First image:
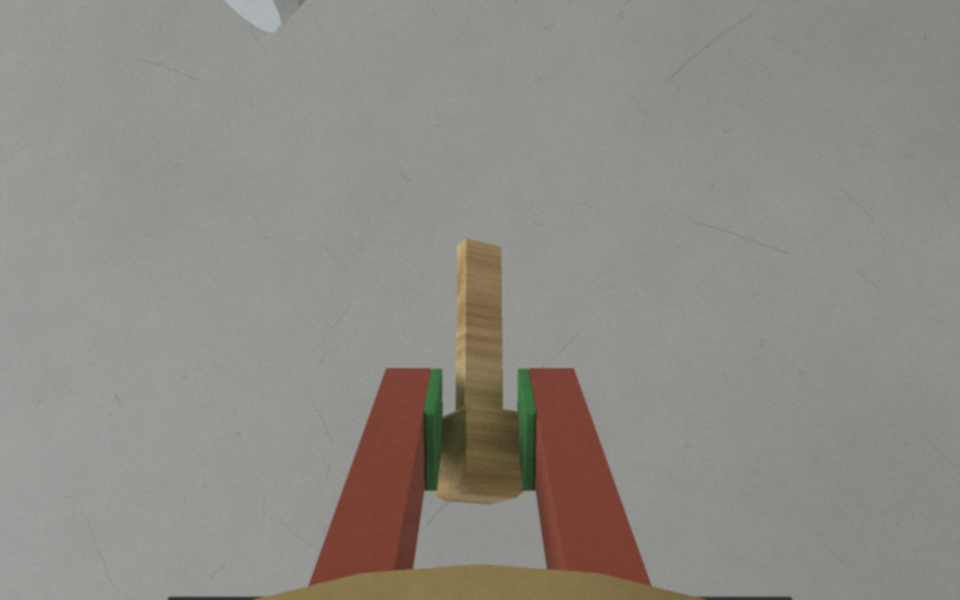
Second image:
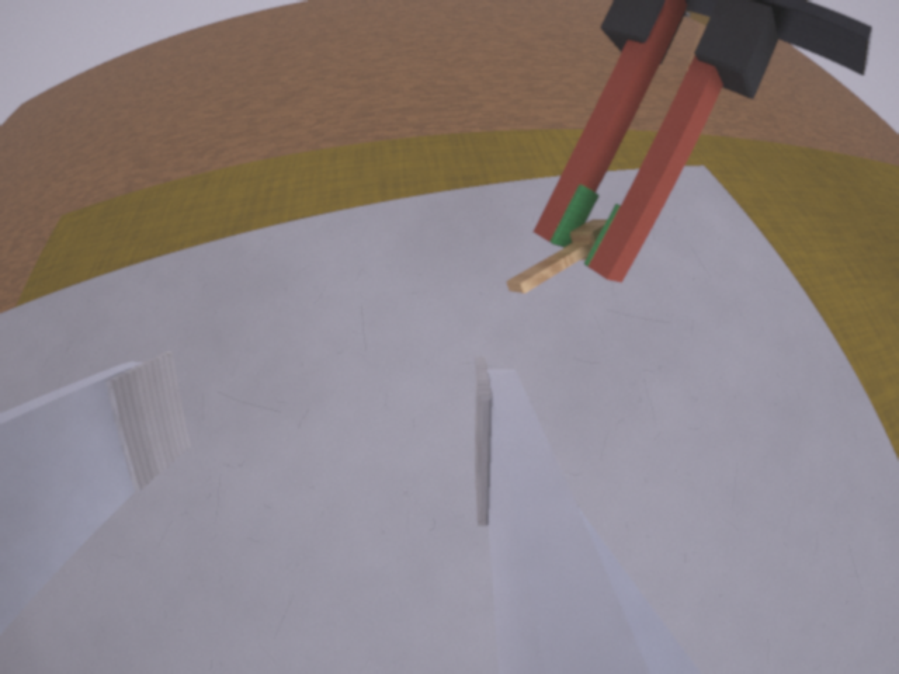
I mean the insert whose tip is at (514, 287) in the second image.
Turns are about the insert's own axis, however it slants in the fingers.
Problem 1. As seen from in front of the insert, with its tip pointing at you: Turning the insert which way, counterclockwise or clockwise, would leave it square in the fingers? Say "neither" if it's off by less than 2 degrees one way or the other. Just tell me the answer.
Clockwise
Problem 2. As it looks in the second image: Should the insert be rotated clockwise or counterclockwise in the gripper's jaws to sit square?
Clockwise
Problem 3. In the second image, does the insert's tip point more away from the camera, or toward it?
Toward
